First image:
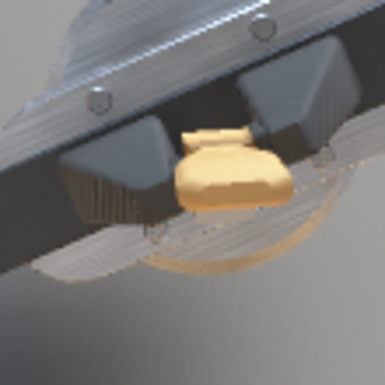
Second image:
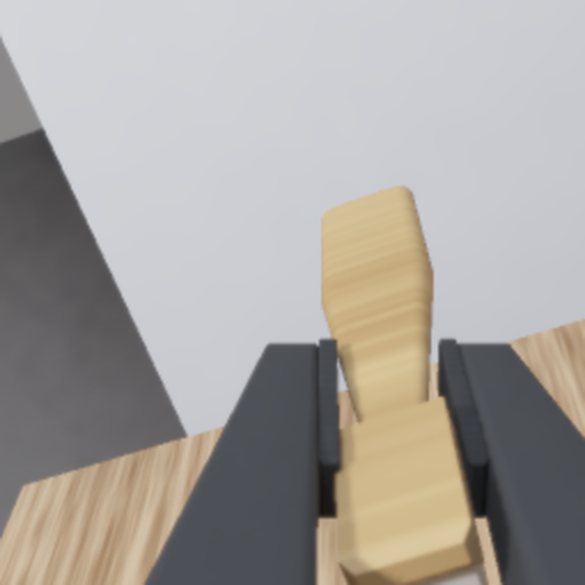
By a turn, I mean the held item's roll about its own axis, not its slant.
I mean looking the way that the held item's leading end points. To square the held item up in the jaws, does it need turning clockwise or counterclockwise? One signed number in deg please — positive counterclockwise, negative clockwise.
-20

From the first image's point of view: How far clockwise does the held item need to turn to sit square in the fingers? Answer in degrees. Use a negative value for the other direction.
-20

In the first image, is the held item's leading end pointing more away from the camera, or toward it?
toward
